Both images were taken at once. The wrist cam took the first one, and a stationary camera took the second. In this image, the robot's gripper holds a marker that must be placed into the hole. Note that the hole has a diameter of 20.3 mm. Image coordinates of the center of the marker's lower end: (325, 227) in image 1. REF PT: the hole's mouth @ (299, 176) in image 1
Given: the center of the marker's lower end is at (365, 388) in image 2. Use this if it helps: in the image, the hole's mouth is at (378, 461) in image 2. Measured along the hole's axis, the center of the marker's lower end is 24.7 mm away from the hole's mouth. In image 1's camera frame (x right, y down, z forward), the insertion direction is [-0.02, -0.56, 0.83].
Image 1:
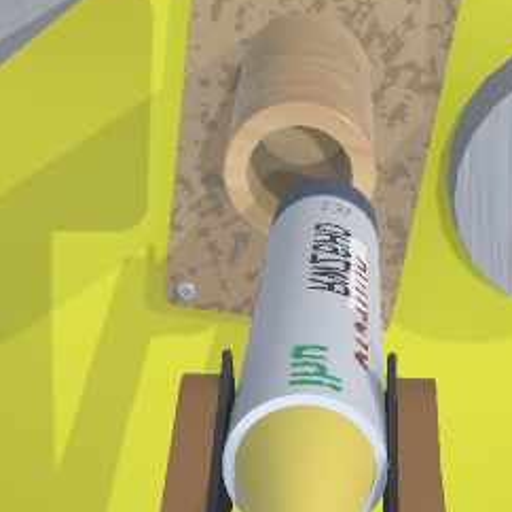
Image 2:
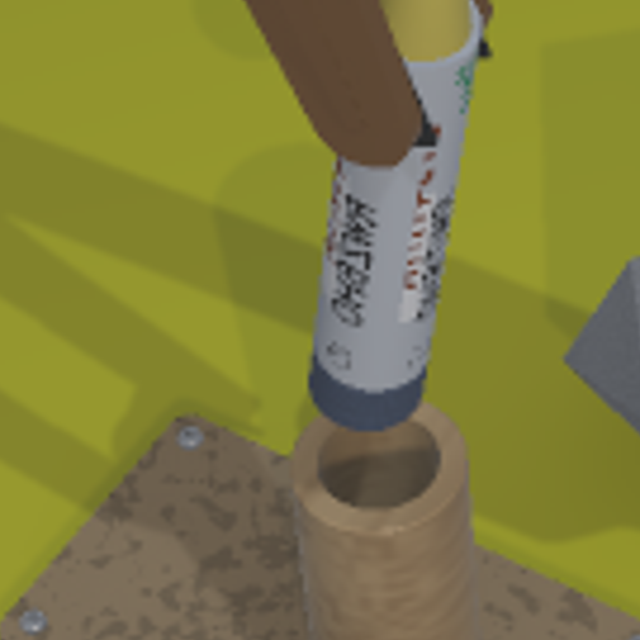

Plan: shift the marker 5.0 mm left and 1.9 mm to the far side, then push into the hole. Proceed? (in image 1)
Not yet. Tilt the marker's rear end 9° to the far side, pivoting on its leading end. Then make that move, and push it straight in.
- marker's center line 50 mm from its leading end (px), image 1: (315, 341)
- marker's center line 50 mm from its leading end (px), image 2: (394, 184)
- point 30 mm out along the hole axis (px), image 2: (367, 341)
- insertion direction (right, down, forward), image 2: [-0.02, 0.72, 0.70]
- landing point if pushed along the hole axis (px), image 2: (375, 486)
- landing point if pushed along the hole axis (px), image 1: (326, 168)
